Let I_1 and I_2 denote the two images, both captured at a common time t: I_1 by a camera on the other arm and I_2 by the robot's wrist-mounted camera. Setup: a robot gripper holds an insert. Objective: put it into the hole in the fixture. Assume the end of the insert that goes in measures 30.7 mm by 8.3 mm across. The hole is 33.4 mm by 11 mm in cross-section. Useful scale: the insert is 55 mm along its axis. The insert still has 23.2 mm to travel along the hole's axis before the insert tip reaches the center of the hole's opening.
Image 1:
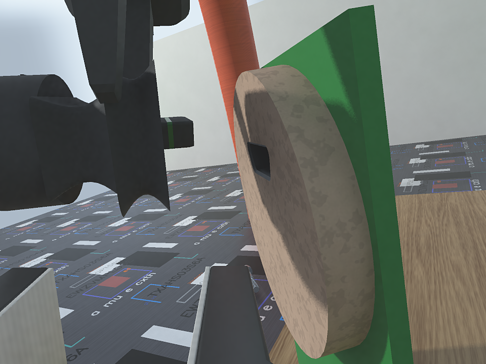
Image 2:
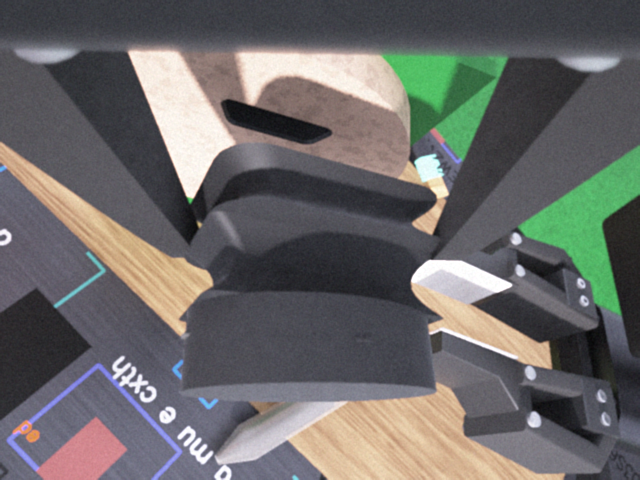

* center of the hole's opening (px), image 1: (258, 160)
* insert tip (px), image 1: (189, 130)
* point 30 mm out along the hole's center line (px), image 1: (180, 177)
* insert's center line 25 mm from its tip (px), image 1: (111, 136)
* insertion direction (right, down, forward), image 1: [0.96, -0.22, 0.15]
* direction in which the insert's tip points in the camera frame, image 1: [0.97, -0.11, 0.22]
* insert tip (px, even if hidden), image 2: (311, 177)
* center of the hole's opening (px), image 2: (275, 125)
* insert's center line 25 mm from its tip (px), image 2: (313, 264)
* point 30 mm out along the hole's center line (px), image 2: (264, 214)
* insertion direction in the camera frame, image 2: [0.07, -0.94, 0.32]
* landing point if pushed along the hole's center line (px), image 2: (317, 104)
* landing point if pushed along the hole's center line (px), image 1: (255, 117)
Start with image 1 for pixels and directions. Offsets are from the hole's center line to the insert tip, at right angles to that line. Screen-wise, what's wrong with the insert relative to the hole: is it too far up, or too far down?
It's too far up on the screen.
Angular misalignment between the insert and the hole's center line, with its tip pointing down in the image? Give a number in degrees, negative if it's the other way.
+7
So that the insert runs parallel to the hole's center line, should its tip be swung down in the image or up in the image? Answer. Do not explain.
up
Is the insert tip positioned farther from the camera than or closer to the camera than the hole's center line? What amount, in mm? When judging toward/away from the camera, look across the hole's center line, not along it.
8.9 mm closer
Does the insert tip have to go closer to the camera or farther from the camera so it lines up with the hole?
farther
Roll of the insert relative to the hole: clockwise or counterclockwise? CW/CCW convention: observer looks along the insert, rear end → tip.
clockwise
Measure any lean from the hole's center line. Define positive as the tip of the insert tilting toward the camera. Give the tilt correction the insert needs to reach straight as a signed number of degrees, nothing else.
4
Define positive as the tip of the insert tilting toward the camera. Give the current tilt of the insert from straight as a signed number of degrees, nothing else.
-4
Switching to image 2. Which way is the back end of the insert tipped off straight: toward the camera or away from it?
The back end is tipped toward the camera.
